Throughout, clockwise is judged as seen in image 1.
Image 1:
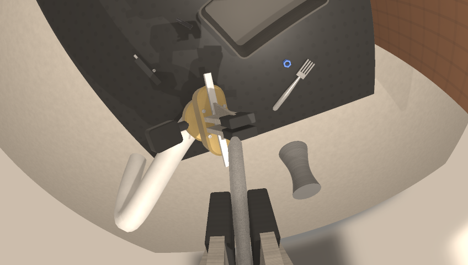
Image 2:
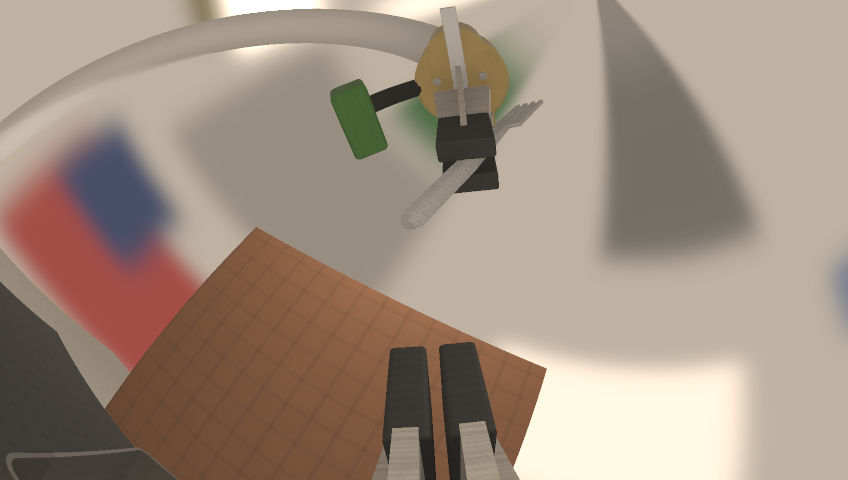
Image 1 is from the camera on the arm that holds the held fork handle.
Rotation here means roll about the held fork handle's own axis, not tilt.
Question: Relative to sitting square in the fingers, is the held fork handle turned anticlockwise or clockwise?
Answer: Clockwise
